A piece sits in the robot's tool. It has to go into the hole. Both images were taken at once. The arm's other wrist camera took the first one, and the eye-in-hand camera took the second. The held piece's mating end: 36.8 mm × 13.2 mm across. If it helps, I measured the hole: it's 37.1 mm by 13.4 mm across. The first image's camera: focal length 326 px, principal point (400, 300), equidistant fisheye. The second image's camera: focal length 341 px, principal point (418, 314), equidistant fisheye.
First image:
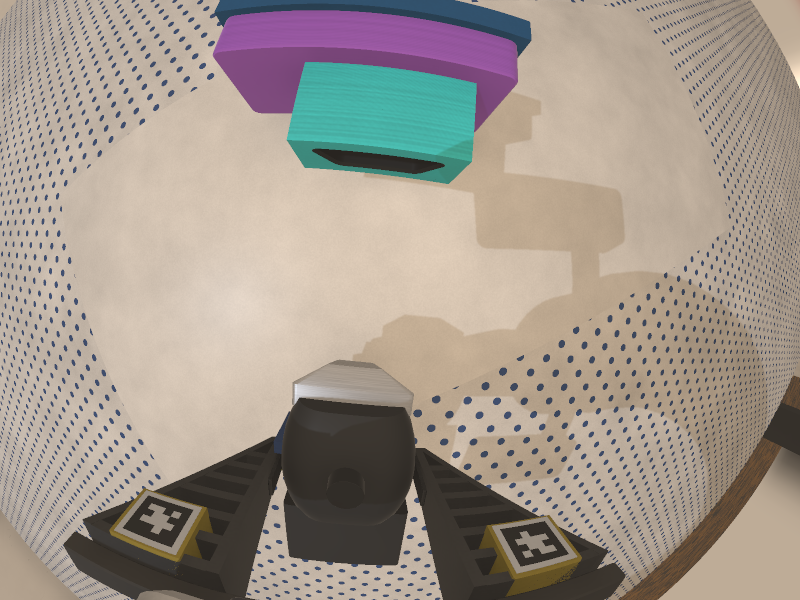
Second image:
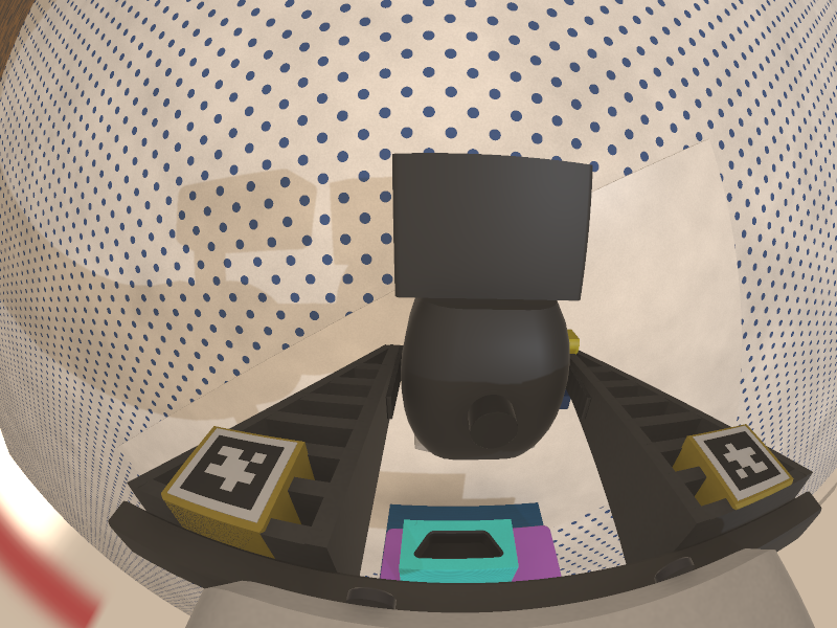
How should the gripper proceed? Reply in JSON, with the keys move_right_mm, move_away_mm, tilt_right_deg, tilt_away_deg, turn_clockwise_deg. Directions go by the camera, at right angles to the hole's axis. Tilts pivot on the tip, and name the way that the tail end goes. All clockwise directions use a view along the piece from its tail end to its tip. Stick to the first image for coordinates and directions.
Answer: {"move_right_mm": 0.1, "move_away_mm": 0.1, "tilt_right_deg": 0, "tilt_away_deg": 0, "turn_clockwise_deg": 0}
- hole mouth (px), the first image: (377, 162)
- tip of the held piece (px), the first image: (355, 363)
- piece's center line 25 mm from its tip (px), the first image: (350, 434)
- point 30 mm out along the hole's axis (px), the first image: (365, 259)
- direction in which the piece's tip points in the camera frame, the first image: [0.11, -0.99, -0.10]
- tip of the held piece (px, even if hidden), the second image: (472, 449)
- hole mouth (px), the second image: (458, 544)
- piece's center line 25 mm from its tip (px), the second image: (479, 386)
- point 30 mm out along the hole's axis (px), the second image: (464, 507)
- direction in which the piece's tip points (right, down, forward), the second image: [0.01, 0.93, 0.37]
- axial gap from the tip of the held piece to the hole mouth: 62.2 mm
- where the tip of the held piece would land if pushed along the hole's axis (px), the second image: (458, 544)
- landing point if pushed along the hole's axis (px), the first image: (377, 162)
